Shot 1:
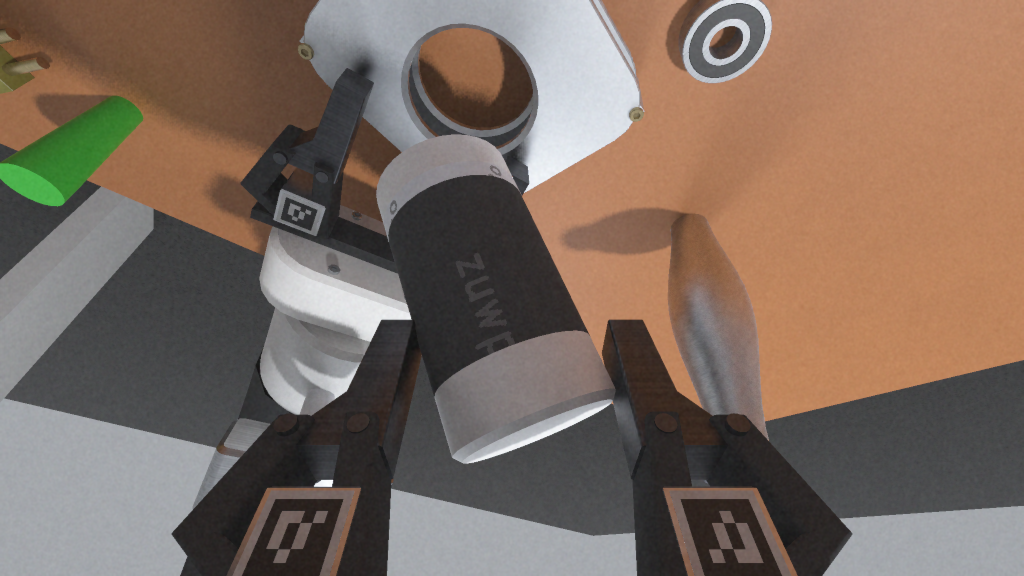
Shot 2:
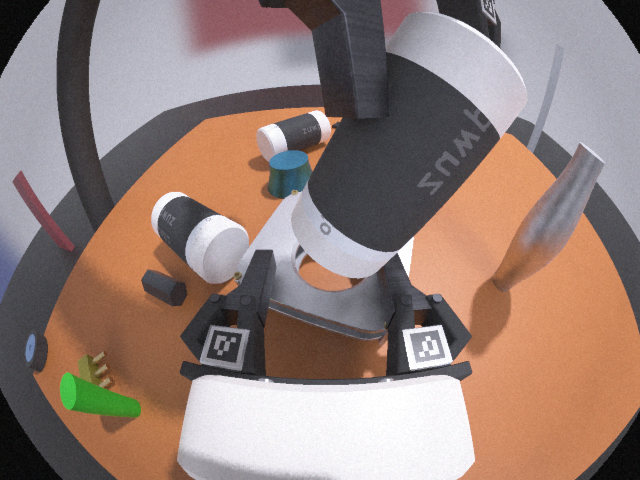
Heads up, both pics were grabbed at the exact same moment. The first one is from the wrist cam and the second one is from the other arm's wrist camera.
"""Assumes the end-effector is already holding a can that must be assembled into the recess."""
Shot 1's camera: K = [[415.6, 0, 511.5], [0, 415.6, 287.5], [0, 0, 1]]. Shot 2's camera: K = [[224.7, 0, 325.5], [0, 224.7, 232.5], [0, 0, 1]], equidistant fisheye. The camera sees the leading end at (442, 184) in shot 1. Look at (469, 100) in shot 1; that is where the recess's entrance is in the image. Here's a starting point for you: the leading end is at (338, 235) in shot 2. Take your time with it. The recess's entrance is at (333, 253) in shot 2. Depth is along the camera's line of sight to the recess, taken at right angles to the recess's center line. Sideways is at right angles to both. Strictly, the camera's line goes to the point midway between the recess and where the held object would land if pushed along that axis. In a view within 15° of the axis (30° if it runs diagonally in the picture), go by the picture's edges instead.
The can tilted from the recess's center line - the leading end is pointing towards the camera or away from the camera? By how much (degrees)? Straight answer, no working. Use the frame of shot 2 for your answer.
Towards, 5 degrees
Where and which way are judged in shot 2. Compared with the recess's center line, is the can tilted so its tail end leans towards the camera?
No
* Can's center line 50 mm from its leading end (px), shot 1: (489, 305)
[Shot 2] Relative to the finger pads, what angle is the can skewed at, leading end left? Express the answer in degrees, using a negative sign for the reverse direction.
+21
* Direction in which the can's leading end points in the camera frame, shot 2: [-0.45, 0.64, 0.62]
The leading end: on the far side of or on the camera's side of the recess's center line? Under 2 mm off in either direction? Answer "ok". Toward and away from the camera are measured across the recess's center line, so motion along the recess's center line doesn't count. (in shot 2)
Camera's side
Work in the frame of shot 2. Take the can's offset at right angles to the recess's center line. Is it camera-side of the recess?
Yes.
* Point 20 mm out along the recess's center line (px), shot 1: (460, 129)
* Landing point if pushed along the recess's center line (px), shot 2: (337, 274)
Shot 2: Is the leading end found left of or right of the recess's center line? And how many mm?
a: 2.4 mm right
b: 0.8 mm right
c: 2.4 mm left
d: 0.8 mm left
a
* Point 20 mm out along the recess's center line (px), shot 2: (333, 231)
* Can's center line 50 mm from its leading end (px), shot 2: (407, 142)
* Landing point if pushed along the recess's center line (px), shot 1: (458, 131)
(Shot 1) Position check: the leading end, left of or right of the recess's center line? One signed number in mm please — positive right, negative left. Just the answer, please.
-0.5
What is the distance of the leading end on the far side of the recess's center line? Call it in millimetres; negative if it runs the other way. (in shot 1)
+14.5
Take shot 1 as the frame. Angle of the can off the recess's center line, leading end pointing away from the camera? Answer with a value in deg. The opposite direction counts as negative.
-1
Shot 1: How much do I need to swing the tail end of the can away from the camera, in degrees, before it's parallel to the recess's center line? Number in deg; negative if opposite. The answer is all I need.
-1
